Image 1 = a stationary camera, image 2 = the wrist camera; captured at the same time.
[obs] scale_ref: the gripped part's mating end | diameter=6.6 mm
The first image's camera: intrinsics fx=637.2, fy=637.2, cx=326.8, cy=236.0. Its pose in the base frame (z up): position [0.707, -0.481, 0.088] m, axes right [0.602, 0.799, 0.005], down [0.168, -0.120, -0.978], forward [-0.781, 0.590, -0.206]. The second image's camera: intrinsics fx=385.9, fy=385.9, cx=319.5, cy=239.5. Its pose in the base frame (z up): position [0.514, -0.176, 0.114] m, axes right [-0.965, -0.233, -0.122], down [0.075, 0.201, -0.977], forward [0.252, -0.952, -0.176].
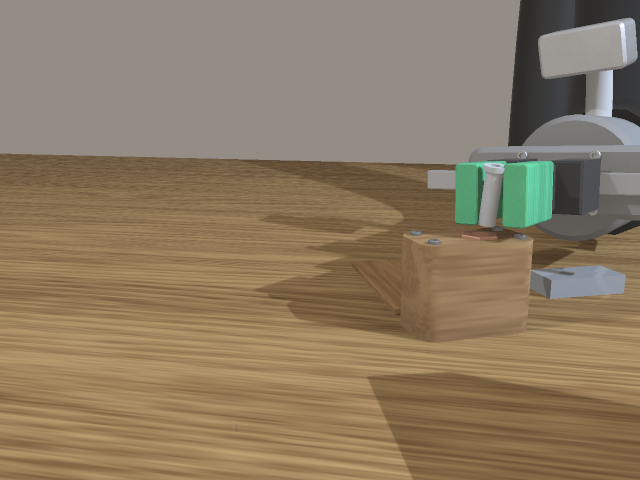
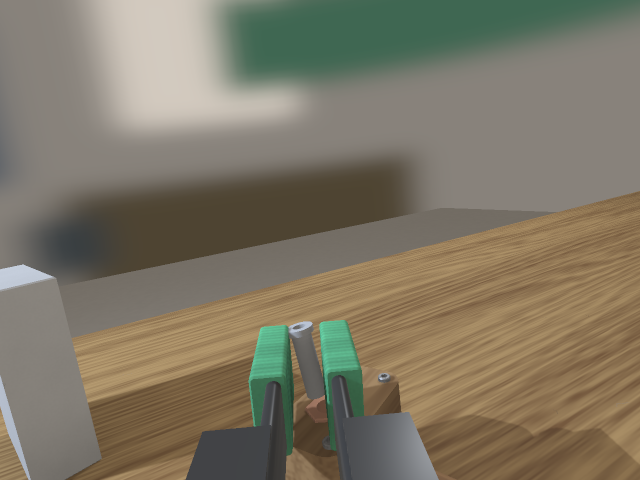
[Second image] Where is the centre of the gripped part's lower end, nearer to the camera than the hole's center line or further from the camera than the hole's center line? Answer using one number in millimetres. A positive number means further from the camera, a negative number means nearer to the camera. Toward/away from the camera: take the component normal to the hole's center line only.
1.0
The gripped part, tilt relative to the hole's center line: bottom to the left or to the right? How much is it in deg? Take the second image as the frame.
right, 6.9 degrees
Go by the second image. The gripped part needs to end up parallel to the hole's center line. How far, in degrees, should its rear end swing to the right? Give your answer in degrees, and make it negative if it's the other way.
6.9
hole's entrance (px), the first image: x=479, y=233
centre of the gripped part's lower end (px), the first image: x=486, y=224
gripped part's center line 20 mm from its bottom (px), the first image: x=494, y=174
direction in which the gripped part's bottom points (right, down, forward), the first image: [-0.06, 0.94, 0.34]
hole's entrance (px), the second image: x=328, y=405
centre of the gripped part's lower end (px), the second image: x=316, y=393
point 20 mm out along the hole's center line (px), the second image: x=320, y=349
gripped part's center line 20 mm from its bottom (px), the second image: x=301, y=336
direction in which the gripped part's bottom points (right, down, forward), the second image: [0.25, 0.96, 0.10]
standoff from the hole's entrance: 4.3 mm
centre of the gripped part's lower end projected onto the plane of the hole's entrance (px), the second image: x=318, y=405
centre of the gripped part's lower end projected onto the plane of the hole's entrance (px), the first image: x=486, y=235
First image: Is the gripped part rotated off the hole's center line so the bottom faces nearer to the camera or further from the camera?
further
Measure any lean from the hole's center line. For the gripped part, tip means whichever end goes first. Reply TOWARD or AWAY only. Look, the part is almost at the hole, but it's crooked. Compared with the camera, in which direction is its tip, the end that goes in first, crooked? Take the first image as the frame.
AWAY
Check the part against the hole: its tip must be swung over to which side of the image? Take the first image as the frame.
Right
